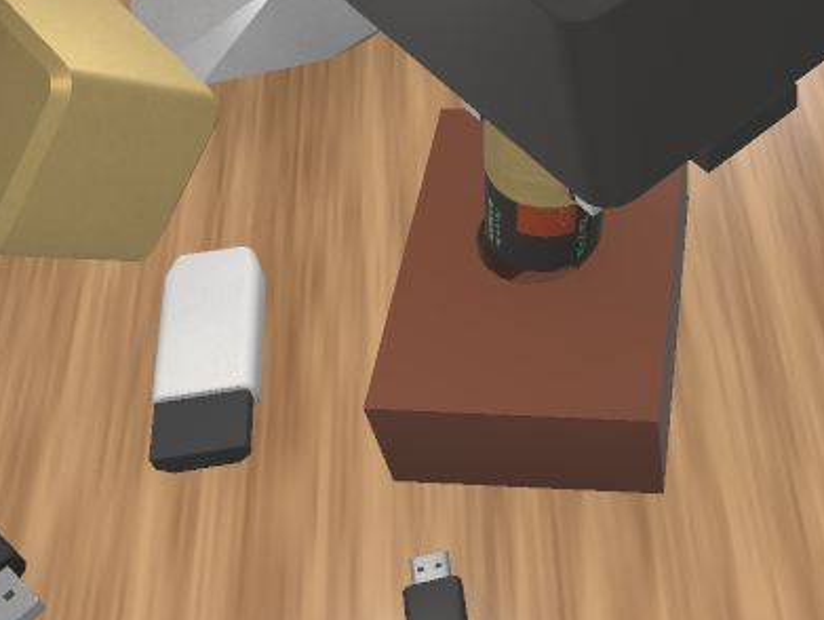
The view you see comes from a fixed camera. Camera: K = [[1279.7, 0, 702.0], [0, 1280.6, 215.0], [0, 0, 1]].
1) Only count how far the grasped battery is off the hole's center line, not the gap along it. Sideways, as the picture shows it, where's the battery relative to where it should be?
Too far right
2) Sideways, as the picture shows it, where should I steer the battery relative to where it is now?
Further left
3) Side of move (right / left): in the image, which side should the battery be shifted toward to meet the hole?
Left
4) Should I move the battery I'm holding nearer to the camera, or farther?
I should move it farther.
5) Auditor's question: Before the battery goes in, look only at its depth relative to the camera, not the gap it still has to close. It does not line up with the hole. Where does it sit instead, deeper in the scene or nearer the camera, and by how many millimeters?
Nearer the camera, 2.3 mm
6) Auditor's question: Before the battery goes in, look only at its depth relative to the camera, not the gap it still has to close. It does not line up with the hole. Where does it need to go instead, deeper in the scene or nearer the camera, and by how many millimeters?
Deeper in the scene, 2.3 mm
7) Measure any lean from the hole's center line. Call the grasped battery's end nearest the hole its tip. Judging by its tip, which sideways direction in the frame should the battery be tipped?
Right
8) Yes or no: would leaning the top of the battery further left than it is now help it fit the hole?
yes
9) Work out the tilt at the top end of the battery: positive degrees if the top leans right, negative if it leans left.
+8°
